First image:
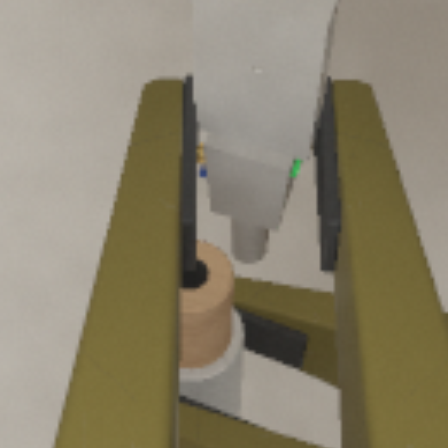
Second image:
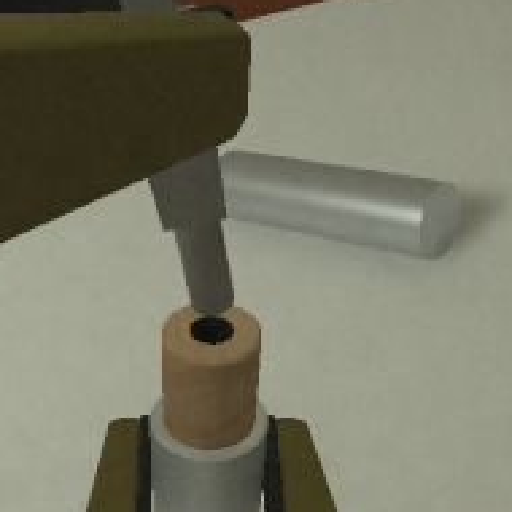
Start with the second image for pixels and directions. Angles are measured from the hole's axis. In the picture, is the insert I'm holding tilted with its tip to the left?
No

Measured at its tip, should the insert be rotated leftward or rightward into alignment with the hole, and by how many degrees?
Leftward, 10.3°

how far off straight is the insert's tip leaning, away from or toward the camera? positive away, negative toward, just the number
+4.9°

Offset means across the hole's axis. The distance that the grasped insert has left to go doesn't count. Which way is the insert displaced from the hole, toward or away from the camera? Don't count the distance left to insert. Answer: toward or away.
toward

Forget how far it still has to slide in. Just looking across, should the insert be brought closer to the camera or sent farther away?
farther away

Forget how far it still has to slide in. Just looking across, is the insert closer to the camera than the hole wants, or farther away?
closer
